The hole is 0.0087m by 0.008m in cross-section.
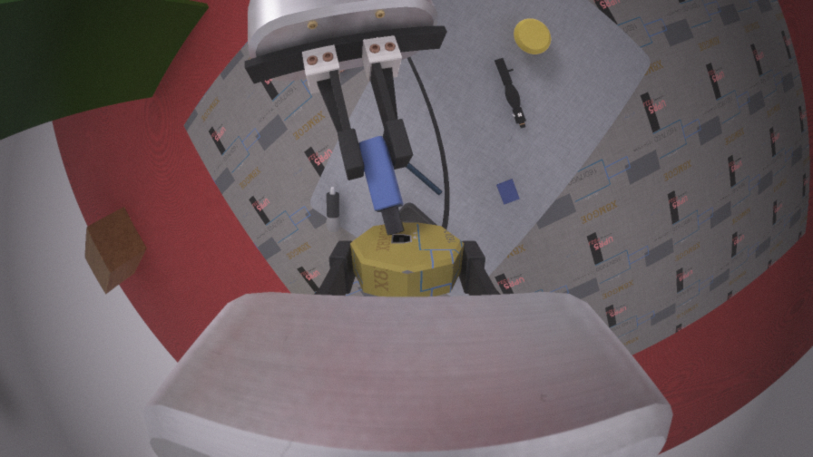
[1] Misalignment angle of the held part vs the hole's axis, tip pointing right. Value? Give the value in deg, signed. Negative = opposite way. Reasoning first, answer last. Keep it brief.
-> Tip at [396, 233]
30 mm back along its center line: [379, 171]
If it were straight, that would be at [395, 168]
The difference has a component of 16.9 px left
At about 2.22 px/mm, that's 16.9 / 2.22 = 7.6 mm
Its rear end leans asin(7.6 / 30) = 15° that way, so its tip points right
Final answer: 15
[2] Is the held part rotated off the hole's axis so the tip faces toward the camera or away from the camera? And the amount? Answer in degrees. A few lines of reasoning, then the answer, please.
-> If it were straight, the held part would be seen about 66° from end-on
It's seen about 91° from end-on
Its rear end leans 91 - 66 = 25° away from the camera, so its tip points toward the camera
Final answer: toward, 25 degrees
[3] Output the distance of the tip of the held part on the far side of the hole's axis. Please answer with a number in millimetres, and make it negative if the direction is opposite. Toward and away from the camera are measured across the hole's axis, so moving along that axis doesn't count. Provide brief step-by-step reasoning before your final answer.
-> Tip at [396, 233], hole at [401, 238]
Gap along the axis ≈ 2.6 mm
Pushed straight in, it lands at [396, 238]
Its miss has a component of 0.5 px away from the camera
Scale that way ≈ 0.9 px/mm
Offset = 0.5 / 0.9 = 0.6 mm
Final answer: 0.6
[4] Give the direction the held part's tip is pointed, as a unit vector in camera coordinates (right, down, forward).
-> [0.26, 0.96, -0.03]
